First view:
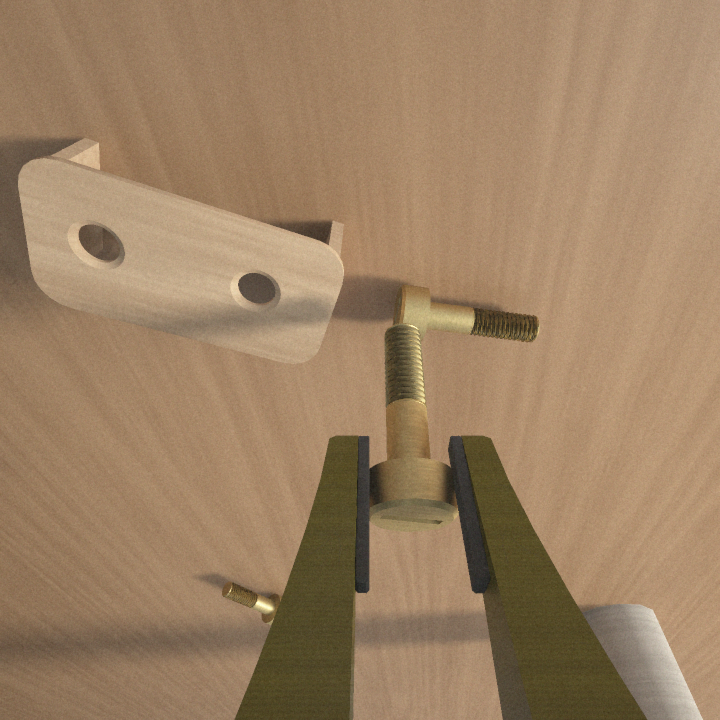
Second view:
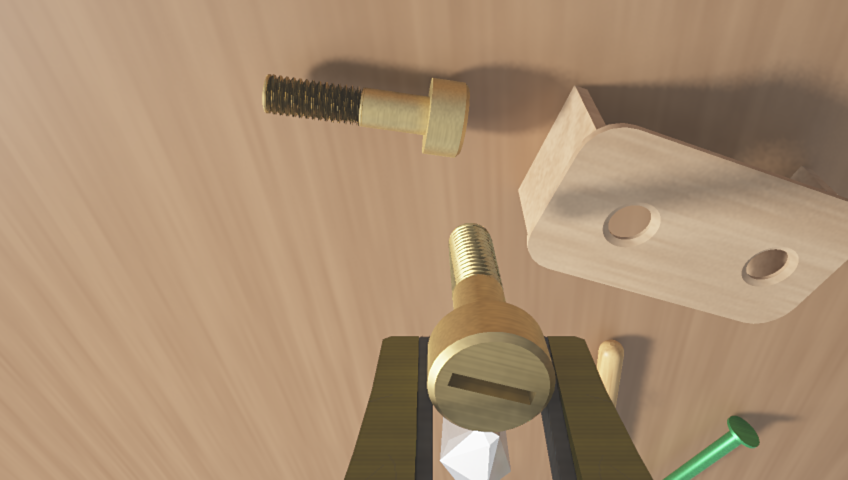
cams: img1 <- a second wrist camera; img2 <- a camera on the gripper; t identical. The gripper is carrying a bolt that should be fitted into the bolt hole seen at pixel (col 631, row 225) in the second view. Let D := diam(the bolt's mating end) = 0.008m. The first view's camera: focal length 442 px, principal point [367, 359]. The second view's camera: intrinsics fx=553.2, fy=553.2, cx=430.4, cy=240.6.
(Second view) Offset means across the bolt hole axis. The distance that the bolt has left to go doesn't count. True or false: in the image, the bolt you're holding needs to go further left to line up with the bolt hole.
False

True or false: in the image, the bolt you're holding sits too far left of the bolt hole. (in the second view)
True

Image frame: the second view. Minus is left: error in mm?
-29.8 mm

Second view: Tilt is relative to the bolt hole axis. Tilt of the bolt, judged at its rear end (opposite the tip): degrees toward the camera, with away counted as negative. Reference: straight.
12°

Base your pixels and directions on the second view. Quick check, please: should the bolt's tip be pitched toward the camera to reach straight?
Yes

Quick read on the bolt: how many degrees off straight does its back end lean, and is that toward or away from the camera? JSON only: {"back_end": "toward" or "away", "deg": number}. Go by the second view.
{"back_end": "toward", "deg": 12}

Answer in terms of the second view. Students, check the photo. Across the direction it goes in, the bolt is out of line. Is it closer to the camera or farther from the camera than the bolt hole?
Closer

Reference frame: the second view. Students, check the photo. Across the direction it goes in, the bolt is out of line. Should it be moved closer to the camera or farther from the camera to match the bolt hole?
Farther

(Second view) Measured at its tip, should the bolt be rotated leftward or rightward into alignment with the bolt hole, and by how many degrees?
Rightward, 5°

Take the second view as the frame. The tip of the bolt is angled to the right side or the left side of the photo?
It is angled to the left side.

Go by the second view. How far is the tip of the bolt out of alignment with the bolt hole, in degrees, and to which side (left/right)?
5 degrees, left
